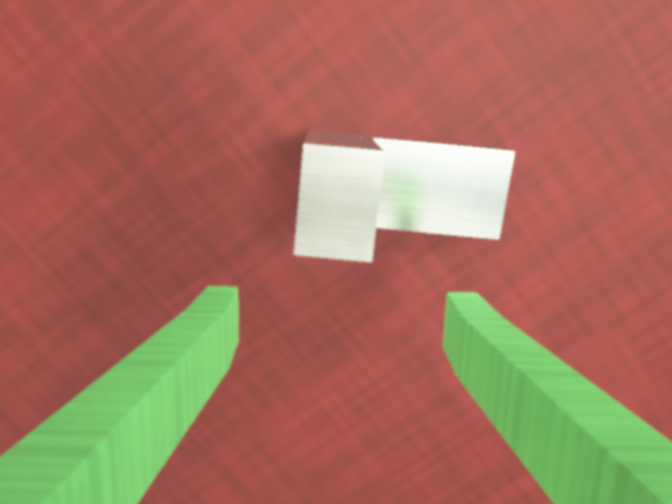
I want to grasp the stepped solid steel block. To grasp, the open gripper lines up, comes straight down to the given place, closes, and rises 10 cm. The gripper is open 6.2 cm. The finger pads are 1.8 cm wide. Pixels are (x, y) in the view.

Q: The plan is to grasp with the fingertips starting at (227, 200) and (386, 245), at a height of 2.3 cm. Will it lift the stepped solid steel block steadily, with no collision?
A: Yes.
